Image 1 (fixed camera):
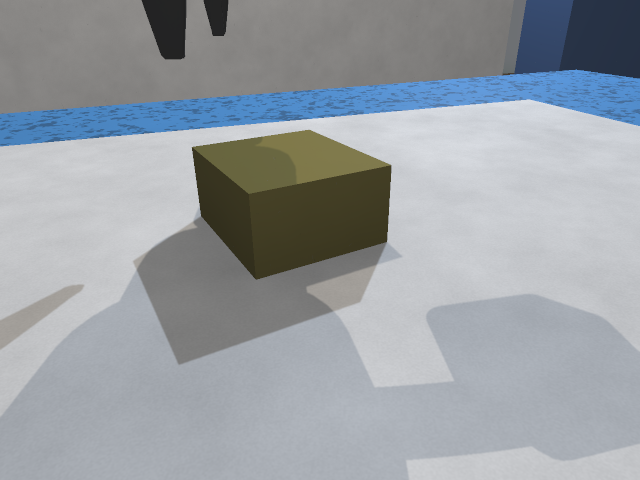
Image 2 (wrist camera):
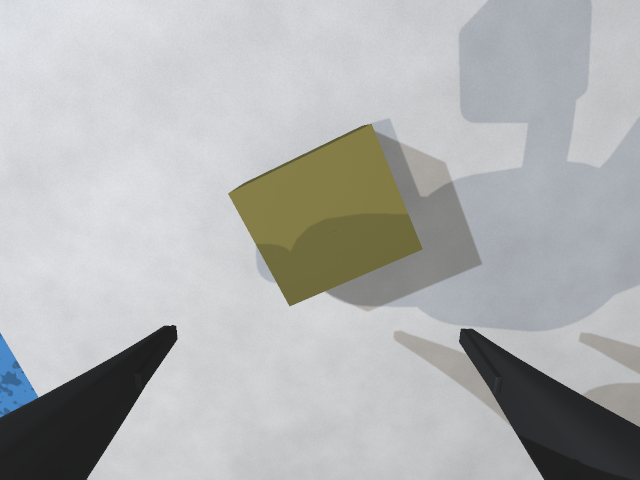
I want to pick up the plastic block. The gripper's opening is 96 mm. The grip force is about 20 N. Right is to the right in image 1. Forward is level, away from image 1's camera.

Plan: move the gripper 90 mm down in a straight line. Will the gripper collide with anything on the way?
Yes
